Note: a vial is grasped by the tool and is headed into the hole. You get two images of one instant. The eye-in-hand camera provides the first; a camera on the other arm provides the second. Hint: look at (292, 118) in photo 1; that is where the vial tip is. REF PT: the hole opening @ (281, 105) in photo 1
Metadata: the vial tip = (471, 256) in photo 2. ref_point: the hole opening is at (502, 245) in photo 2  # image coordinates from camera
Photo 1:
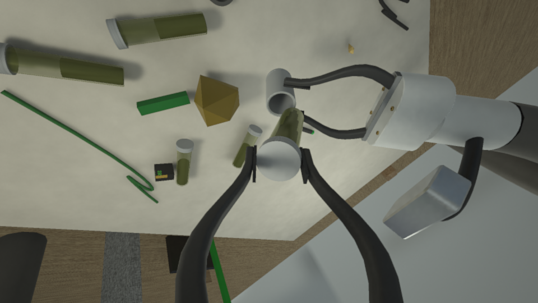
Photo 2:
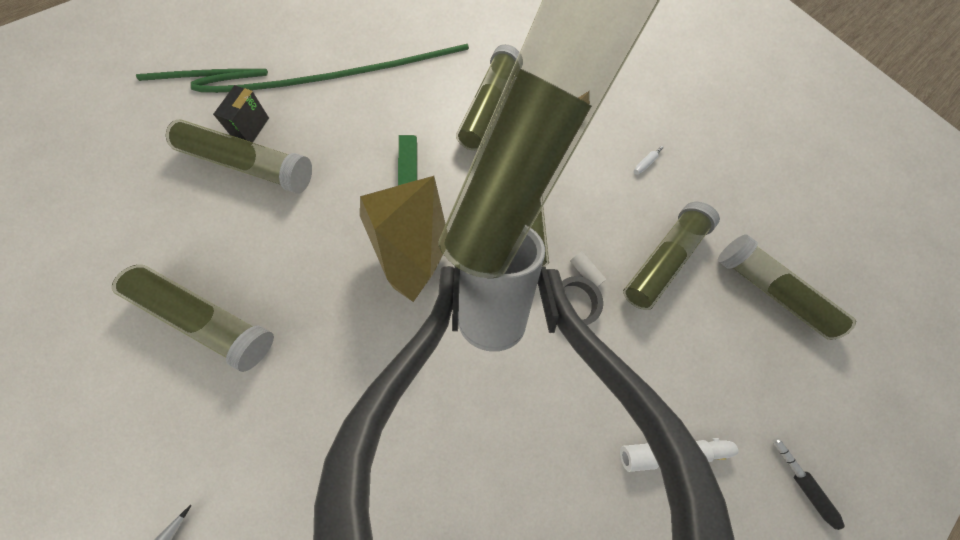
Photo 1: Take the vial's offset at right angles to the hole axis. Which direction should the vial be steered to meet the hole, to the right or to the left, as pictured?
It should be steered to the left.

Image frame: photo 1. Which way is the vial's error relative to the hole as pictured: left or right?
Right

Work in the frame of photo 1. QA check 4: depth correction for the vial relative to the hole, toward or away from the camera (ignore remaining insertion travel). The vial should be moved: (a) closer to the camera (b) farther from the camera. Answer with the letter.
a

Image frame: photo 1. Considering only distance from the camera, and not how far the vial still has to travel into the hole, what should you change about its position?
Move it closer to the camera

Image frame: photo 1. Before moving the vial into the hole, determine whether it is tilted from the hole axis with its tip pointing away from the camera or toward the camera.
away

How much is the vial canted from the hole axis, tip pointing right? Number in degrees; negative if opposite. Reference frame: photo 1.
+8.4
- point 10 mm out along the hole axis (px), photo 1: (281, 110)
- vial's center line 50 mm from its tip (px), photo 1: (287, 133)
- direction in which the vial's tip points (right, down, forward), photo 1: [0.19, -0.42, 0.89]
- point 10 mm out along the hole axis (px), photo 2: (505, 226)
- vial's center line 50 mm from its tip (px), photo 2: (538, 122)
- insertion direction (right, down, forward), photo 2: [-0.05, 0.68, 0.74]
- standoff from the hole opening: 7.5 mm
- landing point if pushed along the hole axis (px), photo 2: (471, 270)
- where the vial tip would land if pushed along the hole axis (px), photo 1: (291, 114)
